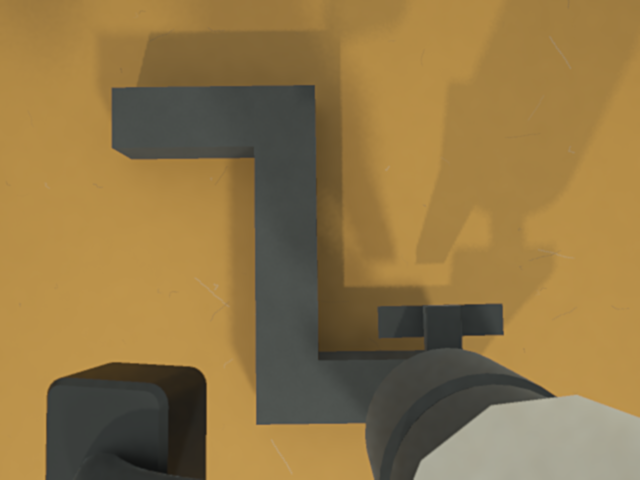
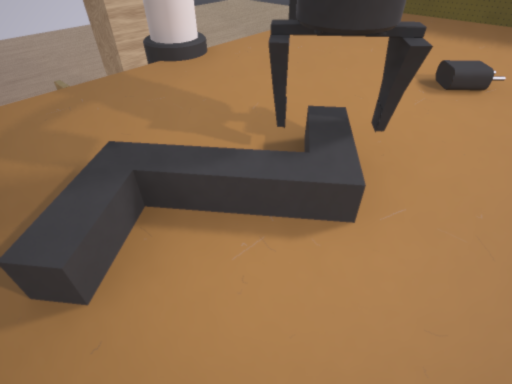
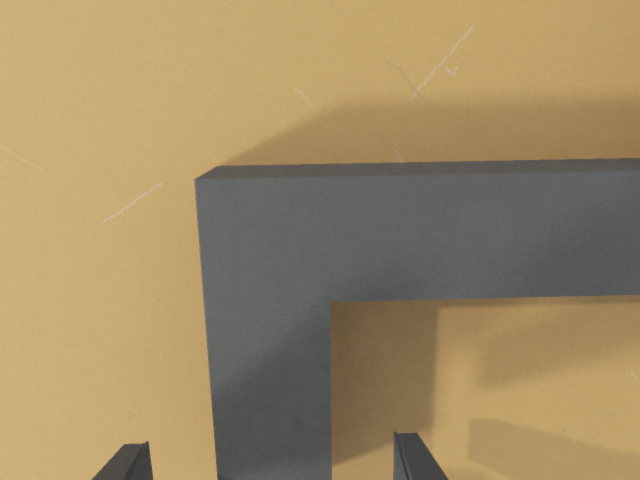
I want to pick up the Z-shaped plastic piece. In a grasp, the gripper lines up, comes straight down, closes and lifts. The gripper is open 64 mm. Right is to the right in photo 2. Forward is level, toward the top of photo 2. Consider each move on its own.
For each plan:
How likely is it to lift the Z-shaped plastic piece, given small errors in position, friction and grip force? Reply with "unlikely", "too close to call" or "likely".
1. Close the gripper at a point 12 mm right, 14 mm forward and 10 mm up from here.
unlikely
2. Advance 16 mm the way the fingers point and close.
likely
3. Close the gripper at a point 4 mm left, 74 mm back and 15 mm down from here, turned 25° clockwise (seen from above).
unlikely
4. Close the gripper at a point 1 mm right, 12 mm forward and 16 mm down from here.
likely
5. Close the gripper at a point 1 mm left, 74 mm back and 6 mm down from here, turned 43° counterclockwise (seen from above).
unlikely
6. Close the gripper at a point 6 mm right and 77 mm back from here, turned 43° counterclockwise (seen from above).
unlikely
